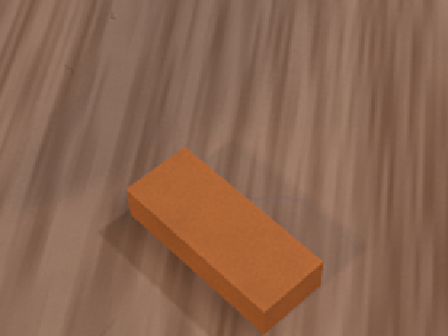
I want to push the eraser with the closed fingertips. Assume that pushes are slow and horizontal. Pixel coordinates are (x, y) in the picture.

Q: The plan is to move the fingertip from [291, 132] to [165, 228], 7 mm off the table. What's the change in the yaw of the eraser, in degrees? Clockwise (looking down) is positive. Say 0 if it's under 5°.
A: -57
